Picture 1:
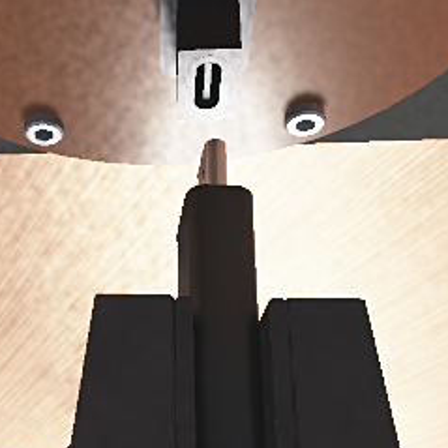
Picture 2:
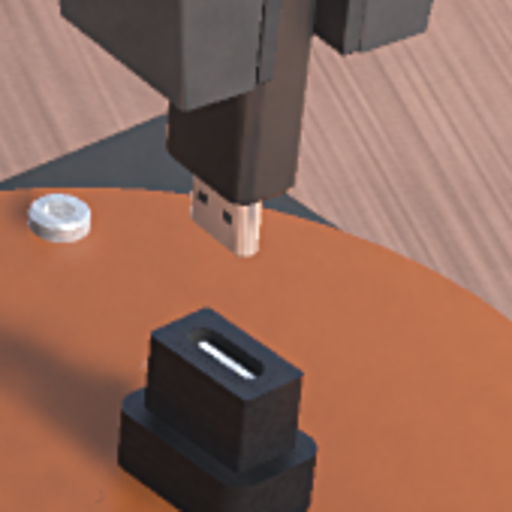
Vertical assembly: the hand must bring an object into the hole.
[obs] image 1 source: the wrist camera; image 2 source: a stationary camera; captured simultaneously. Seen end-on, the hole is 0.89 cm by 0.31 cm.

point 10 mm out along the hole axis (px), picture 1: (209, 156)
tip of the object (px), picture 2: (223, 235)
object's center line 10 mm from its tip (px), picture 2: (232, 139)
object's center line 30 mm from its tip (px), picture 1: (219, 405)
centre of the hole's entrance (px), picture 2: (226, 353)
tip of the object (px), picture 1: (211, 158)
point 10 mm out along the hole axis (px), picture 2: (236, 260)

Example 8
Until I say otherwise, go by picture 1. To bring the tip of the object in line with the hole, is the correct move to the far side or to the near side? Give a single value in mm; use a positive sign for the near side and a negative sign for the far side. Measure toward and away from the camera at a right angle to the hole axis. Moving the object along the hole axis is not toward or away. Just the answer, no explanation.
-2.0

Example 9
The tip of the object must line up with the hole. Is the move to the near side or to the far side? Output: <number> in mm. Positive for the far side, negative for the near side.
2.0

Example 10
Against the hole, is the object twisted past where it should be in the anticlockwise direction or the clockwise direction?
clockwise

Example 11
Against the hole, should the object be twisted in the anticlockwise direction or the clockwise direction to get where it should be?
anticlockwise

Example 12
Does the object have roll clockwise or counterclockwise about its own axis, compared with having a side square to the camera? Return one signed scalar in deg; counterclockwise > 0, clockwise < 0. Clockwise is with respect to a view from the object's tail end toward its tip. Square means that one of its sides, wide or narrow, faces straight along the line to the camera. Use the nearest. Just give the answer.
-9
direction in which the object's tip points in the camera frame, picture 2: [-0.07, 0.82, 0.57]
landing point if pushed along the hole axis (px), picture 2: (212, 342)
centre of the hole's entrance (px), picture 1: (207, 86)
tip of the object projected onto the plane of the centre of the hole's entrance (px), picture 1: (208, 75)

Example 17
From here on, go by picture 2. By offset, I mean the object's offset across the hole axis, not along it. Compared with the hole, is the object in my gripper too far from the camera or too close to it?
It's too far from the camera.

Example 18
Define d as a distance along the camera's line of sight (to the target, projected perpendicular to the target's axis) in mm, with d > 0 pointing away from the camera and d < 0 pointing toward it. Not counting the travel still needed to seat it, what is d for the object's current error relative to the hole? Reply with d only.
1.4
